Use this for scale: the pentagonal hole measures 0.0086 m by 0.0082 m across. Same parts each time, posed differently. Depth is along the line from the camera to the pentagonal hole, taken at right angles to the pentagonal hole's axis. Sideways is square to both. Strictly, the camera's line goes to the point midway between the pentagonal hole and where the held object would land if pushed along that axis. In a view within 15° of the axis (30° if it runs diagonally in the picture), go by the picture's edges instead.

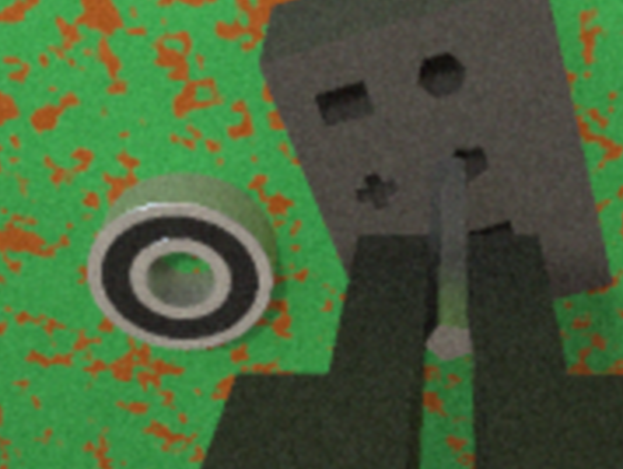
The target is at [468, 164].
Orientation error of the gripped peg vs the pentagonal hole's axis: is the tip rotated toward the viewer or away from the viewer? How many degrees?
0.1 degrees toward
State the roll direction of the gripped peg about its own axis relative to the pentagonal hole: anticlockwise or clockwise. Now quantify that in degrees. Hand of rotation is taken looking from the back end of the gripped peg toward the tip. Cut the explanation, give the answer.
9.2 degrees clockwise
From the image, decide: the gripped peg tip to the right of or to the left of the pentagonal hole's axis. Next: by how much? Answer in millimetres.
4 mm left
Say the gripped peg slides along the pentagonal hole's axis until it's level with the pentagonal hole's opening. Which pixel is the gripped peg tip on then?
[449, 168]

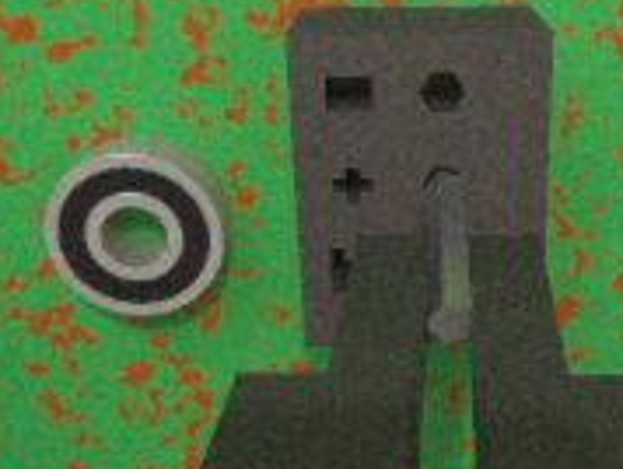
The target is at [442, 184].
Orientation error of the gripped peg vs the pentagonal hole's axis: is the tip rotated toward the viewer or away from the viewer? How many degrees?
2.5 degrees toward
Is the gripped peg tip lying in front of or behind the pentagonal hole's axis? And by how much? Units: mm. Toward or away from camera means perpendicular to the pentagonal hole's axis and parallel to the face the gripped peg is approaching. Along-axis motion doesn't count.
4 mm in front
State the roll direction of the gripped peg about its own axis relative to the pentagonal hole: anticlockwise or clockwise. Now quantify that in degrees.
0.0 degrees
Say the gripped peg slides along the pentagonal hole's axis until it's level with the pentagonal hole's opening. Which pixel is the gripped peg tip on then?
[442, 167]

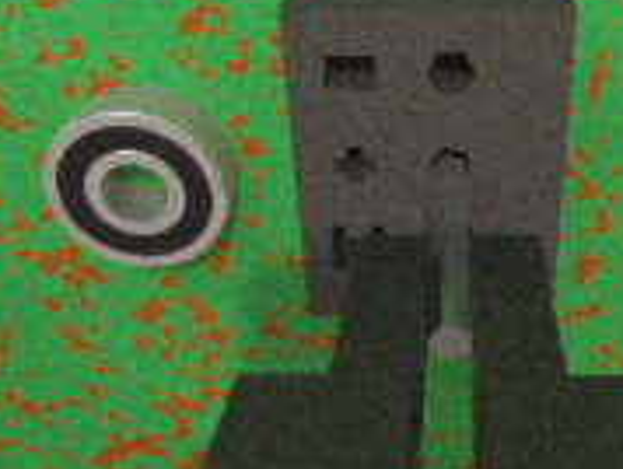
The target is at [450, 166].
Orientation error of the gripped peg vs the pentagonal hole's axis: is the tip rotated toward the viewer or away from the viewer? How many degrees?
0.0 degrees
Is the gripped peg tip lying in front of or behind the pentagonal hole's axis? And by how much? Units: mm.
0 mm
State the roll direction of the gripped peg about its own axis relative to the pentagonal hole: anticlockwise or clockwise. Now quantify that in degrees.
0.0 degrees
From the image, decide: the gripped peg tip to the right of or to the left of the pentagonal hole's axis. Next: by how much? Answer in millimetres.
0 mm
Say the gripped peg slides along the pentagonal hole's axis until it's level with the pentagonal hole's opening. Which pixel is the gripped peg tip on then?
[450, 166]

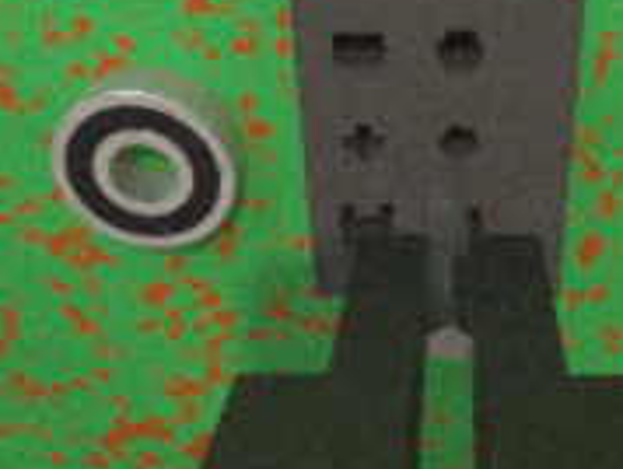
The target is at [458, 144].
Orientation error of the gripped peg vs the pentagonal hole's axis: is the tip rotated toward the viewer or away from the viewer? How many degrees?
0.3 degrees toward
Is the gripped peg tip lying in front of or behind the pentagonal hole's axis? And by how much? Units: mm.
3 mm behind
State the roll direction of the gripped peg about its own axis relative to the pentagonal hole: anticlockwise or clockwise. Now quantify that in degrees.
25.5 degrees clockwise
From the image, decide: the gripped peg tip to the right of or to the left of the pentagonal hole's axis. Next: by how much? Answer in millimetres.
3 mm left
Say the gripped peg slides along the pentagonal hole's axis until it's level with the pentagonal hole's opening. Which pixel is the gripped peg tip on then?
[445, 158]

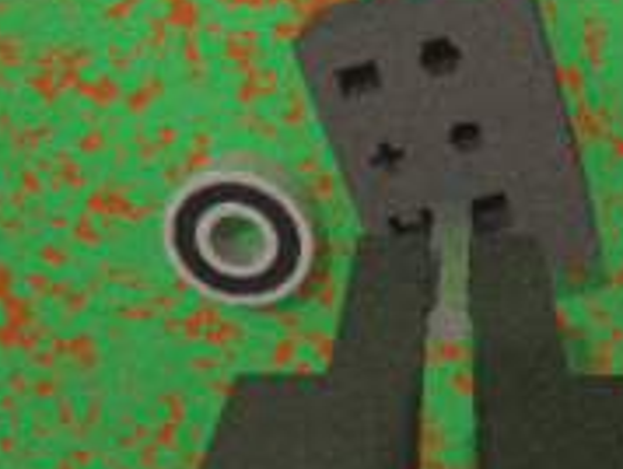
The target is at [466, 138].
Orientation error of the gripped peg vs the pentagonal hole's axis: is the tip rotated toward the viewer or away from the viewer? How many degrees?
1.2 degrees away
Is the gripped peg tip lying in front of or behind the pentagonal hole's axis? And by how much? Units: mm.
1 mm in front
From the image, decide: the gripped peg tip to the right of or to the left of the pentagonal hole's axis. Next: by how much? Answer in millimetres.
1 mm left
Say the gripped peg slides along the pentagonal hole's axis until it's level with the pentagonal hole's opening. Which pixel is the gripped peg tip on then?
[464, 132]

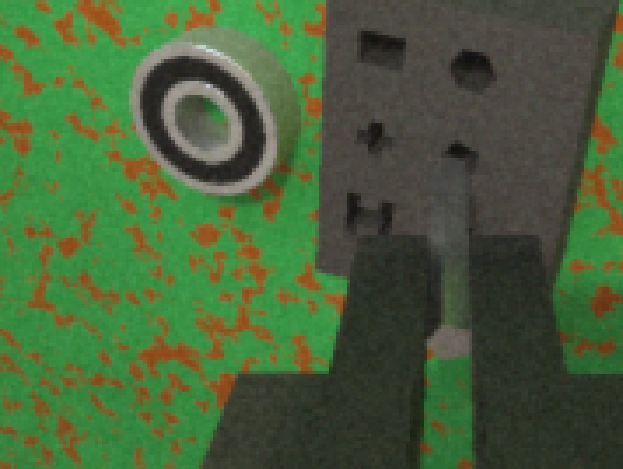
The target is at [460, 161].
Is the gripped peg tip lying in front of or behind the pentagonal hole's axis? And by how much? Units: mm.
2 mm in front
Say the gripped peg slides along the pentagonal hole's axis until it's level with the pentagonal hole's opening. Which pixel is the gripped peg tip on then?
[461, 152]

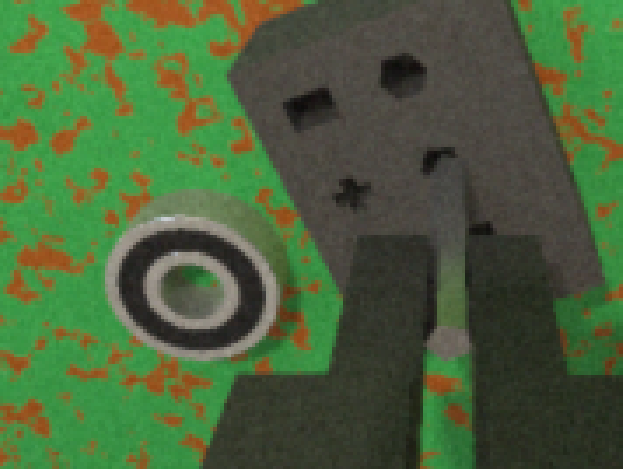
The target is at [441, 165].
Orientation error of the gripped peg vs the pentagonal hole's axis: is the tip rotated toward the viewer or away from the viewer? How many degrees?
3.9 degrees toward
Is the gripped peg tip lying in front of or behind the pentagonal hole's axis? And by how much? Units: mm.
0 mm
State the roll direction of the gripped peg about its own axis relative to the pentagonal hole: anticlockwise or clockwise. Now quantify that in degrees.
12.3 degrees clockwise
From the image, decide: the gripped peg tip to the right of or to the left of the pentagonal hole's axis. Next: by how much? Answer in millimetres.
2 mm right
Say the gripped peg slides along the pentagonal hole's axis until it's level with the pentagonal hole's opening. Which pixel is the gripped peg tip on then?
[449, 167]

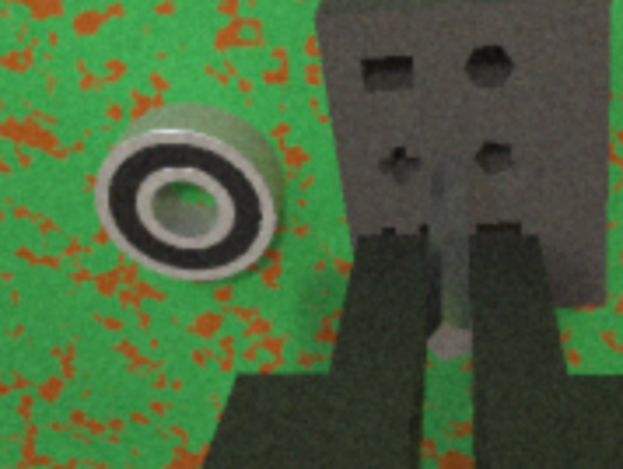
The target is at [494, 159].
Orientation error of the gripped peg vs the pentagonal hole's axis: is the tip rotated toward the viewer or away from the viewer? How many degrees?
0.0 degrees
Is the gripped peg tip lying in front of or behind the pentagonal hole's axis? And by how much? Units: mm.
1 mm behind
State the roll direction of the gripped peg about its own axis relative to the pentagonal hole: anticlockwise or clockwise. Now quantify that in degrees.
4.7 degrees clockwise
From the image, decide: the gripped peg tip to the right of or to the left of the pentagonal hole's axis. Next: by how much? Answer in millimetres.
9 mm left
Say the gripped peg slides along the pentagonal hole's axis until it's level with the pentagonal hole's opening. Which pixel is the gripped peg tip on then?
[450, 163]
